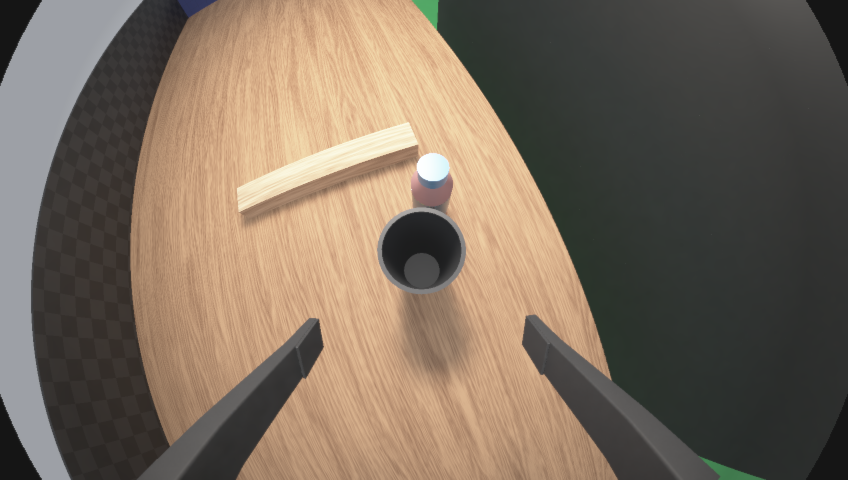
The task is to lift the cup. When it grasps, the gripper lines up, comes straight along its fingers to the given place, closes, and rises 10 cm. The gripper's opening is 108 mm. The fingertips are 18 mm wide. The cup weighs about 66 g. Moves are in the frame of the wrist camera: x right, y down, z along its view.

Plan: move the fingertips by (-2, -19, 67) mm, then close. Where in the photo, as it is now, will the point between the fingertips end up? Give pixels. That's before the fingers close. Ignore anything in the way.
(420, 280)

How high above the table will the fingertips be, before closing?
113 mm

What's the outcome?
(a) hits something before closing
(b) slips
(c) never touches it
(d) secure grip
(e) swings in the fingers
b

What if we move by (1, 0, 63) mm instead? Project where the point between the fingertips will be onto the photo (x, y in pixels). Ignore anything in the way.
(425, 306)

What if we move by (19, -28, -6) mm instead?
(461, 284)

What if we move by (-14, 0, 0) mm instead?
(395, 335)

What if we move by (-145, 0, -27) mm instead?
(172, 324)
